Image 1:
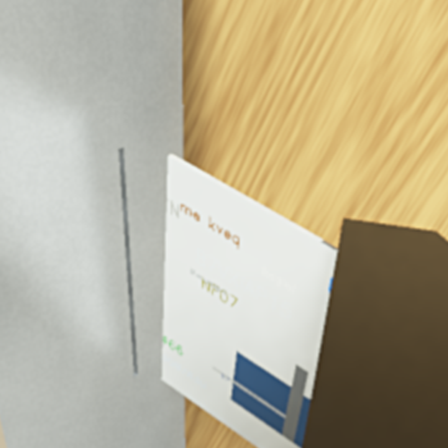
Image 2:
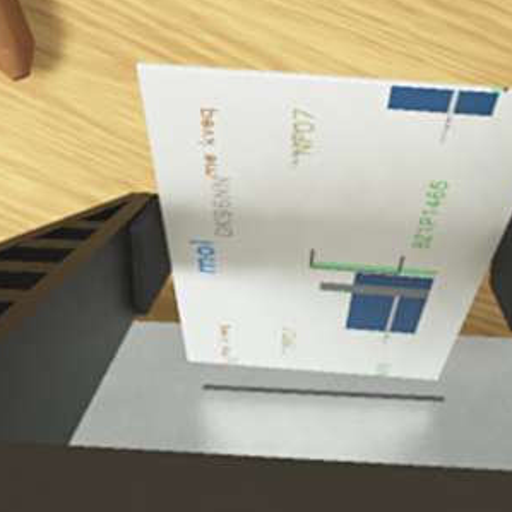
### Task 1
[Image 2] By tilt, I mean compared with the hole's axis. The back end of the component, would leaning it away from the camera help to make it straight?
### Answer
Yes

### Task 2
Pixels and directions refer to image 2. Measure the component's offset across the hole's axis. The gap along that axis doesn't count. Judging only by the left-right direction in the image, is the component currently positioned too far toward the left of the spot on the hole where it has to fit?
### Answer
Yes

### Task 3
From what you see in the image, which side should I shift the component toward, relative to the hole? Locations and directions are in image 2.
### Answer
The right

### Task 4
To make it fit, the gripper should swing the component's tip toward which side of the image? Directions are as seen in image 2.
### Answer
Right

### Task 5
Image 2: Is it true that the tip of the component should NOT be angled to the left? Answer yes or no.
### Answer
yes

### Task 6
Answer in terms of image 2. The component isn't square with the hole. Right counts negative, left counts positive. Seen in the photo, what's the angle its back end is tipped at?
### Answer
-3.6°

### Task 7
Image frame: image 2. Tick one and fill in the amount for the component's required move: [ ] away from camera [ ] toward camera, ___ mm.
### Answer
Toward camera, 1 mm
